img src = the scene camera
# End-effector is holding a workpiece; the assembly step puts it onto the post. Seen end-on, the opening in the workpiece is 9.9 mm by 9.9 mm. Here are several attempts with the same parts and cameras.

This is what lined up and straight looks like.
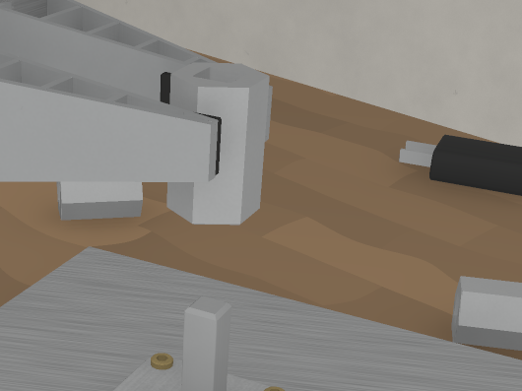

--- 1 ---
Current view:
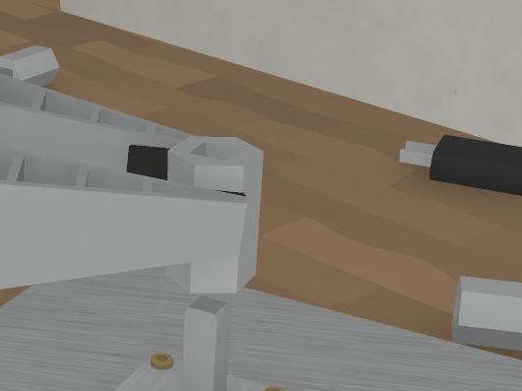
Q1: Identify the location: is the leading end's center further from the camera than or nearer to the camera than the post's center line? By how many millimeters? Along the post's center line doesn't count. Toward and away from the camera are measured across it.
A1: 0 mm
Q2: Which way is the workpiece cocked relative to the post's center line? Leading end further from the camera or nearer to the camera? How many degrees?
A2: 0°
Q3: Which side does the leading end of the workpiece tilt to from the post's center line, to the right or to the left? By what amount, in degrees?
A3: 0°
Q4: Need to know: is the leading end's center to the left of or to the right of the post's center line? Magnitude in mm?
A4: 0 mm
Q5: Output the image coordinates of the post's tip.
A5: [208, 304]

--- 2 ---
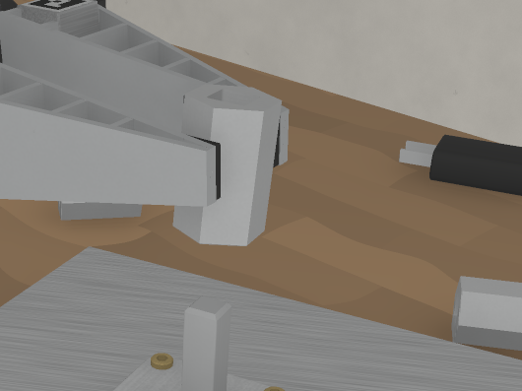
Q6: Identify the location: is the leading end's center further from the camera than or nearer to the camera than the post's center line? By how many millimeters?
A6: 1 mm nearer
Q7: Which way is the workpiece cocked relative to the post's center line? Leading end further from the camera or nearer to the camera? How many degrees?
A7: 1° nearer
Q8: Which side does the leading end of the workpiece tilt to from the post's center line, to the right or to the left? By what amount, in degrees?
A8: 3° left
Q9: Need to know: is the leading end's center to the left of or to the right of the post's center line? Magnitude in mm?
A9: 2 mm right
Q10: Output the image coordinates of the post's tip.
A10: [208, 304]
